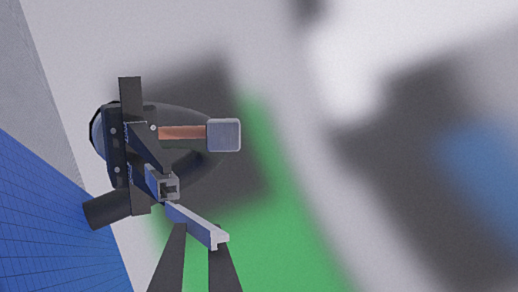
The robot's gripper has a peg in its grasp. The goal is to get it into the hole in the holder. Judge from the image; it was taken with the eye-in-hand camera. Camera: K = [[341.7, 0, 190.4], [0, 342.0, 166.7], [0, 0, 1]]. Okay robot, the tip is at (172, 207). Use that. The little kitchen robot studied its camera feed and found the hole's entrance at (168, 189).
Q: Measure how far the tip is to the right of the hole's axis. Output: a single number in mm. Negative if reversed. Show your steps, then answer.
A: Tip at (172, 207), hole at (168, 189)
Gap along the axis ≈ 0.7 mm
Pushed straight in, it lands at (171, 207)
Its miss has a component of 3.2 px to the right
Scale that way ≈ 1.79 px/mm
Offset = 3.2 / 1.79 = 1.8 mm
Answer: 1.8
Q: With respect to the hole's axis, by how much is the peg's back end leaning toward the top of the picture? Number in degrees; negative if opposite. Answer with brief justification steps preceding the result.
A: Tip at (172, 207)
50 mm back along its center line: (210, 232)
If it were straight, that would be at (202, 251)
The difference has a component of 16.6 px toward the top of the picture
At about 2.19 px/mm, that's 16.6 / 2.19 = 7.6 mm
Its back end leans asin(7.6 / 50) = 9° that way, so its tip points toward the bottom of the picture
Answer: 9
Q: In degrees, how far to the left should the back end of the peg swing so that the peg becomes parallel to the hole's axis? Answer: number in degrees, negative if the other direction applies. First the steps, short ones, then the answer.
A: Tip at (172, 207)
50 mm back along its center line: (210, 232)
If it were straight, that would be at (202, 251)
The difference has a component of 7.7 px to the right
At about 2.29 px/mm, that's 7.7 / 2.29 = 3.4 mm
Its back end leans asin(3.4 / 50) = 4° that way, so its tip points to the left
Answer: 4
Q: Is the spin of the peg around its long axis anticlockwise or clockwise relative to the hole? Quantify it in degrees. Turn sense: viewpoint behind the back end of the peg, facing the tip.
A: clockwise, 2 degrees
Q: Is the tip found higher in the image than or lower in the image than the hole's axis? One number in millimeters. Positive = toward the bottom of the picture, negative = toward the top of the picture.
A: 10.2
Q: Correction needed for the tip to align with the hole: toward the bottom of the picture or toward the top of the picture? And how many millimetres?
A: up, 10.2 mm
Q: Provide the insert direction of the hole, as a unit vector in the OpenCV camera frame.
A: [-0.31, -0.25, 0.92]
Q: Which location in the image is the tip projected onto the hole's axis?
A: (168, 190)
